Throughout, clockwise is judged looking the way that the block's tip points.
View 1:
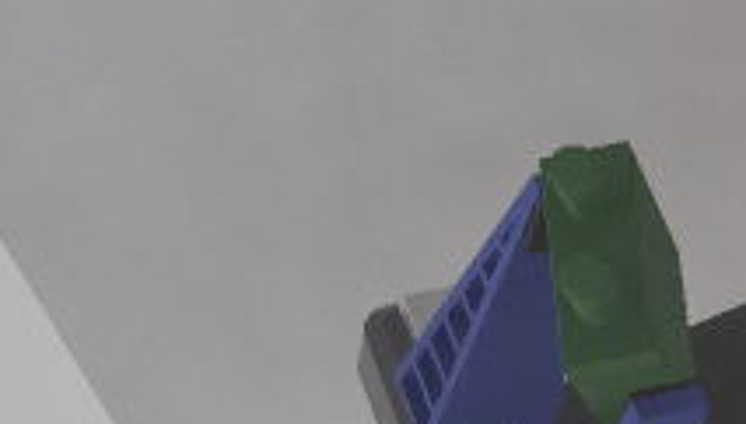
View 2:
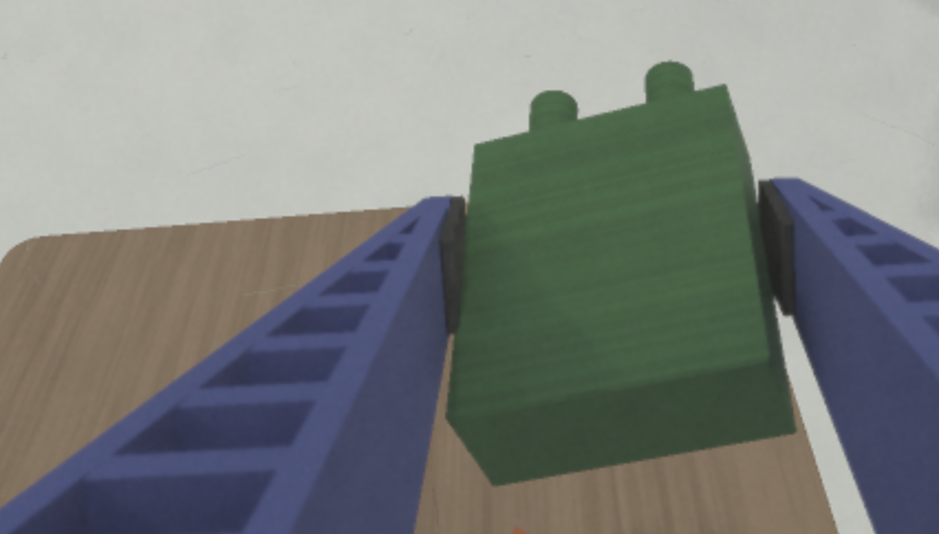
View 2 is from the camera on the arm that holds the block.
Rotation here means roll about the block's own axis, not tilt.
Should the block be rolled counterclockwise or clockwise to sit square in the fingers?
clockwise
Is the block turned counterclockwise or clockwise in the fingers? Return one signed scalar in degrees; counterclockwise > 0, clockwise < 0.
16
